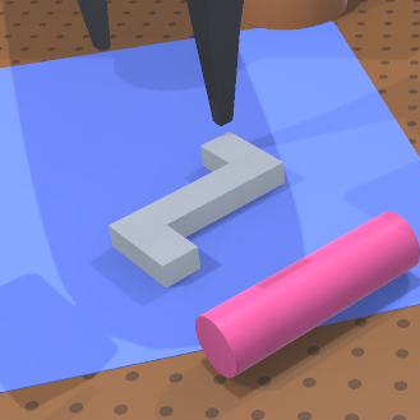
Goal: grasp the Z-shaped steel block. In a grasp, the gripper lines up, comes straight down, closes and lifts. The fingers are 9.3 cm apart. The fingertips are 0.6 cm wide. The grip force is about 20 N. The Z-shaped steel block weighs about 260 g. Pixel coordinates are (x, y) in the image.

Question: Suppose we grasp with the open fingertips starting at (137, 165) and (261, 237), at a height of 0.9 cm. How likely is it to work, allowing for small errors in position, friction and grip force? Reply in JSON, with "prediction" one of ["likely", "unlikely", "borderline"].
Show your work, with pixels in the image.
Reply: Way in: clear.
The fingers overlap it by 0.4 cm from their tips.
Width at the pads: 1.9 cm
Once gripped, the pads press on it head-on.
Weight: about 260 g
Center of mass: (200, 203), 0.2 cm horizontally from the middle of where it's gripped
The pads can hold that.
Answer: {"prediction": "likely"}
